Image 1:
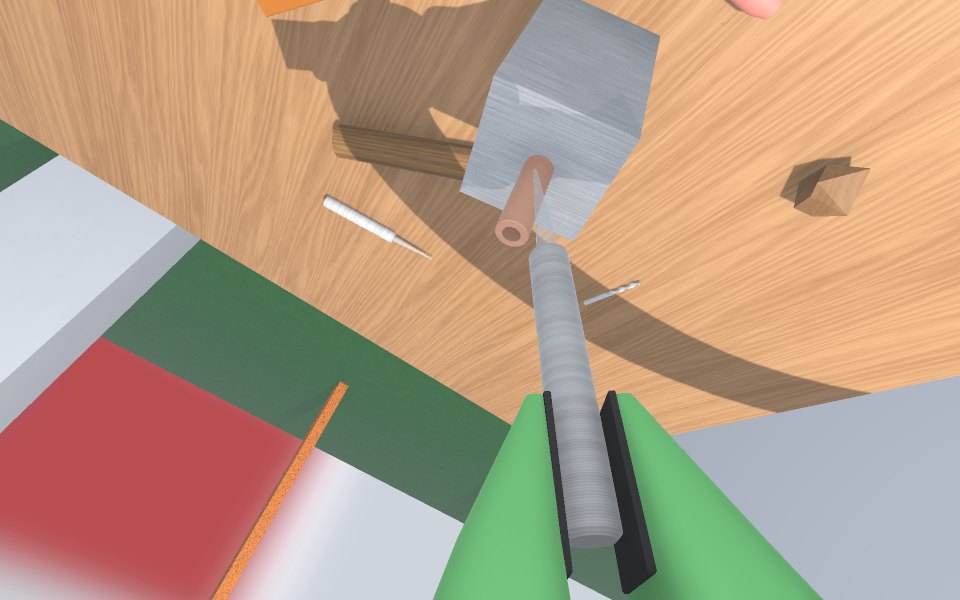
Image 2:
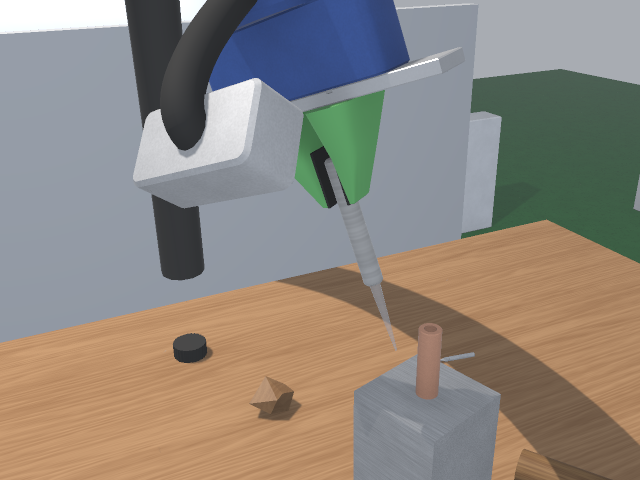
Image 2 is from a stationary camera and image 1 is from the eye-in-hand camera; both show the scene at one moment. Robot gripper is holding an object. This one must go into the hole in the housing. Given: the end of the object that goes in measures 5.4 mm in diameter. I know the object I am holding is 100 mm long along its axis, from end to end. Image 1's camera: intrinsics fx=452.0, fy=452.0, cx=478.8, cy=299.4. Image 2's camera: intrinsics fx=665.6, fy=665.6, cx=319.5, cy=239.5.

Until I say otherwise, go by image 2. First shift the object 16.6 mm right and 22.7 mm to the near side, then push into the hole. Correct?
No. That move goes the wrong way. Swing the object's back end 18° right and 5° to the near side, pivoting on its leading end. Move the object 16.6 mm right and 22.7 mm to the far side. Then guide it straight in.
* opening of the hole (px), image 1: (511, 234)
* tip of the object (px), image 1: (535, 170)
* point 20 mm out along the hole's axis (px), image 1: (494, 275)
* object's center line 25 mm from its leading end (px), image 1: (543, 224)
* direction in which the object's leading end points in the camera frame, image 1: [0.00, -0.74, 0.67]
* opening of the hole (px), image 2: (430, 328)
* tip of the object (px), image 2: (396, 350)
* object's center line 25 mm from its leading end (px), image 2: (381, 304)
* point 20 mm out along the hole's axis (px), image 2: (432, 294)
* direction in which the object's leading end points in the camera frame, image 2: [0.31, 0.91, 0.26]
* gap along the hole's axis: 0.3 mm
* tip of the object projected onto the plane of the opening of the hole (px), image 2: (396, 350)
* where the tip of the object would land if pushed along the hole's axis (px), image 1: (535, 169)
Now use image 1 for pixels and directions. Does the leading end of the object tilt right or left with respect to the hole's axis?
left
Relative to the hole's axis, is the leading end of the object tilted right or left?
left
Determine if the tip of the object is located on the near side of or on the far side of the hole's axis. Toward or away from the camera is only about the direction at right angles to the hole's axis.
near side
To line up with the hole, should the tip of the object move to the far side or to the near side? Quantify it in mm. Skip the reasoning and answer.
far side, 28.1 mm
